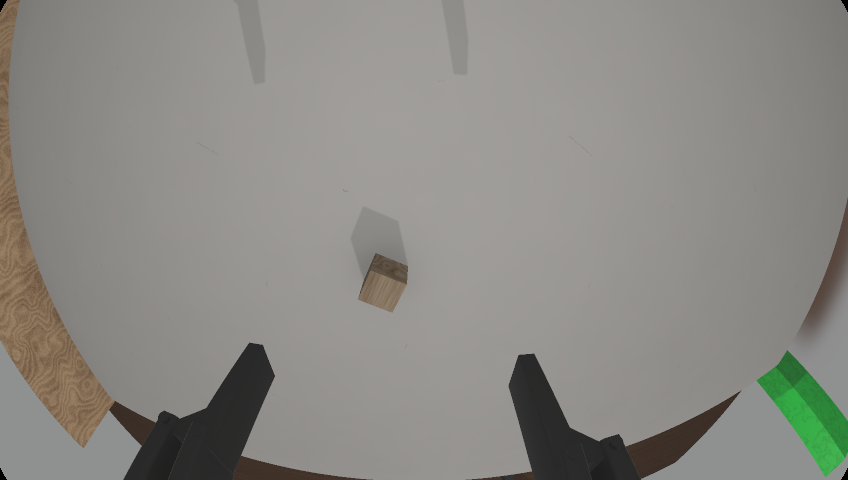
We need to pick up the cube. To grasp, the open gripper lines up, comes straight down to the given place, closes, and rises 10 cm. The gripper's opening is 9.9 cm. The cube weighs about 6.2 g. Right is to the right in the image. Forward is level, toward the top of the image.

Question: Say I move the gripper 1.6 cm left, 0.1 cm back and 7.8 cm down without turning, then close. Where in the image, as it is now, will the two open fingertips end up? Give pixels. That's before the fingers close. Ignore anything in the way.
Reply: (295, 271) and (453, 276)

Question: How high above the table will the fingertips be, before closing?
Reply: 0.8 cm

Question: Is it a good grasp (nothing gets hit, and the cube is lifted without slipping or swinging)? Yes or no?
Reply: Yes

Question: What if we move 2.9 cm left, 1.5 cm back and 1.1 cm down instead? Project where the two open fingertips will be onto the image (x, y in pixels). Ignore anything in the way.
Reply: (237, 359) and (437, 378)

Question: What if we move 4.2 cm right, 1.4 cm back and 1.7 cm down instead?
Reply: (374, 363) and (576, 355)
